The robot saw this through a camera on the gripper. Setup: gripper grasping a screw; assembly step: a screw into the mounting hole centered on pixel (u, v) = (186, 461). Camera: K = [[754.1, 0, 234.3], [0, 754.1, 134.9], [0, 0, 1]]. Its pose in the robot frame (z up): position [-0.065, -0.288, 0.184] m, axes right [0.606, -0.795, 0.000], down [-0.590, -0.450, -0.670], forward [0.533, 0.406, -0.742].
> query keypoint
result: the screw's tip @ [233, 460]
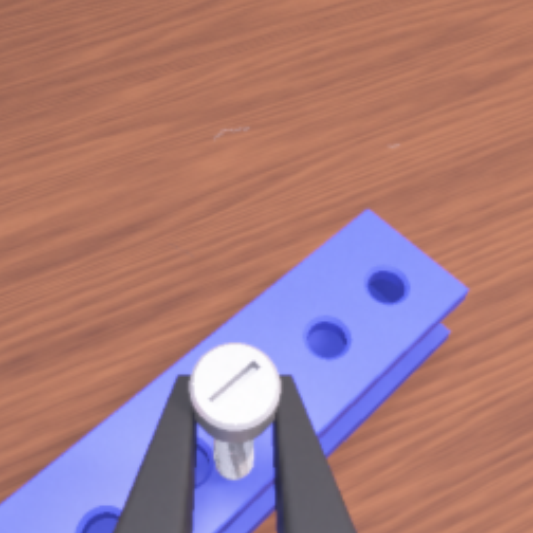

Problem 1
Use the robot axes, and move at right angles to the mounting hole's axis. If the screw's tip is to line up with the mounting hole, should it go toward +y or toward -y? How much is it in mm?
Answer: +y, 7 mm
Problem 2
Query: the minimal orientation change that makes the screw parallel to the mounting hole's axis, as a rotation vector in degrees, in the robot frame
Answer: [0, 0, 0]
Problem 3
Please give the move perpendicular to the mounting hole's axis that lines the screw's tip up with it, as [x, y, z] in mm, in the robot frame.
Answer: [-5.9, 7.4, 0.0]
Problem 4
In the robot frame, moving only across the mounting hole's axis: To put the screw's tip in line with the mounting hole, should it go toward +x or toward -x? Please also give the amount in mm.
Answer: -x, 6 mm
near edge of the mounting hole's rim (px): [187, 485]
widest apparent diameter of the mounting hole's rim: 46 px
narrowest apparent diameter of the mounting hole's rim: 44 px
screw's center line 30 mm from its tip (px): [234, 399]
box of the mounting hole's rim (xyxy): [164, 439, 209, 485]
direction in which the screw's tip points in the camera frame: [-0.01, 0.67, 0.74]
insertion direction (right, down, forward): [0.00, 0.67, 0.74]
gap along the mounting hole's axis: 0 mm
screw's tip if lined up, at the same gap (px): [186, 461]
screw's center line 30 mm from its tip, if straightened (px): [233, 399]
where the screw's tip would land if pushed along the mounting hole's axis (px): [233, 460]
